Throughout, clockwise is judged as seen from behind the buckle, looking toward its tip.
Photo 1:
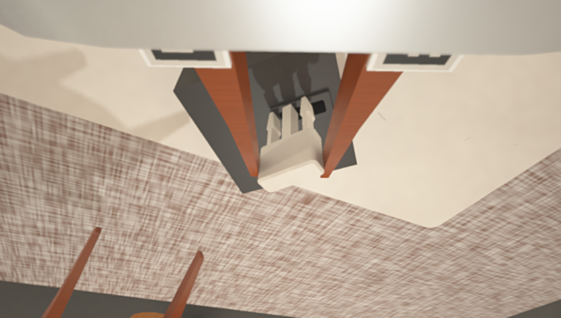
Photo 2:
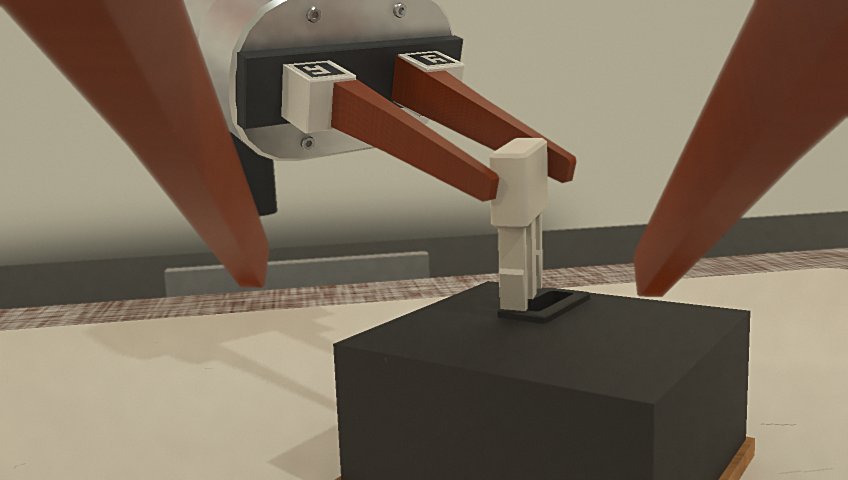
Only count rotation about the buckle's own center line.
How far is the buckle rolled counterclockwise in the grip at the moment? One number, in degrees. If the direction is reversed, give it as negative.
32
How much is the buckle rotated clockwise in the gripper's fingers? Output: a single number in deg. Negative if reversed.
-32
